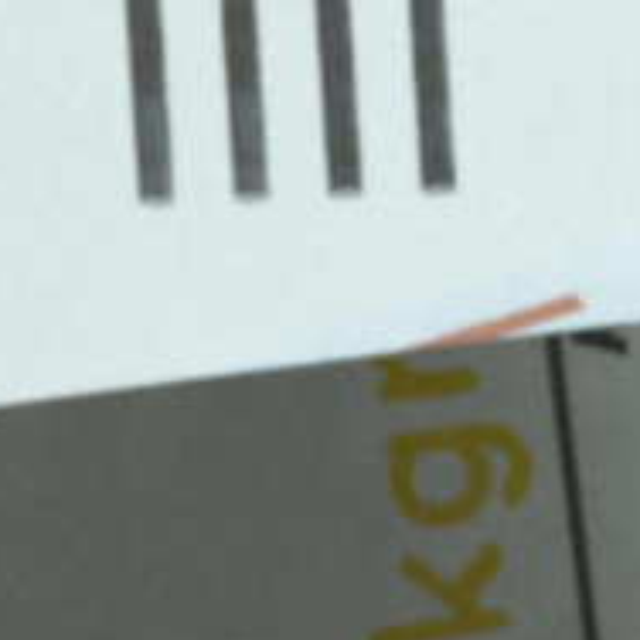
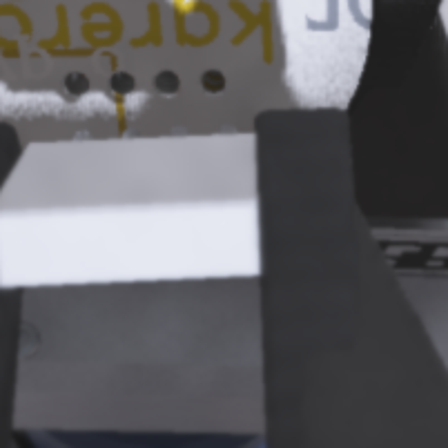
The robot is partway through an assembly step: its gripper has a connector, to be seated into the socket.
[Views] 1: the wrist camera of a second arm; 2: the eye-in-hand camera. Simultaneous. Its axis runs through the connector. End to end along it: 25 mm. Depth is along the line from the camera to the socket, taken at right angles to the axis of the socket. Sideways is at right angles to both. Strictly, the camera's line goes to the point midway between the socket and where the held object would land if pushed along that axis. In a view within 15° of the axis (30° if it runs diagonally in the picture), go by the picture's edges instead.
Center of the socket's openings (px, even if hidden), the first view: x=283, y=369
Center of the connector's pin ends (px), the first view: x=299, y=196
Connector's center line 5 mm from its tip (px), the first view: x=289, y=62
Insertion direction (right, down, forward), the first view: [0.13, 0.97, 0.21]
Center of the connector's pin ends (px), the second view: x=155, y=136
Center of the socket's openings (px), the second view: x=144, y=84
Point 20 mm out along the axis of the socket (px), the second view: x=99, y=208
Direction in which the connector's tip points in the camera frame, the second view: [-0.05, -0.35, 0.94]
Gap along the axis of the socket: 6 mm
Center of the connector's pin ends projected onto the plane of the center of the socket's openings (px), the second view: x=166, y=101
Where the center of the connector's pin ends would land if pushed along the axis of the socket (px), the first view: x=324, y=363
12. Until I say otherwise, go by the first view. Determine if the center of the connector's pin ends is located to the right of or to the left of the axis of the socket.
Right
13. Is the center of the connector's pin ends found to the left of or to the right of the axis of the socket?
Right
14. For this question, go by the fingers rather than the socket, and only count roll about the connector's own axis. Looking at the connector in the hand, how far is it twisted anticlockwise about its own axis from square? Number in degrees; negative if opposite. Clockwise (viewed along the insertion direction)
0
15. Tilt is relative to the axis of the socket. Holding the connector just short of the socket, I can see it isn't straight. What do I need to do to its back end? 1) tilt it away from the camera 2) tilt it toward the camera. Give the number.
2
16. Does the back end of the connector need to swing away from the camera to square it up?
No
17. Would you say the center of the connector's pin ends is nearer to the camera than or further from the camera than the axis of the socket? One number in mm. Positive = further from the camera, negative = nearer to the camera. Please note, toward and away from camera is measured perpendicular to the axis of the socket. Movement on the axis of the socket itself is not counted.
-1
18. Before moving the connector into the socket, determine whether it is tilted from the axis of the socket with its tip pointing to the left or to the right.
Left
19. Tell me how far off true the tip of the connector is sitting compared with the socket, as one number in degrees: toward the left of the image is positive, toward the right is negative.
5°
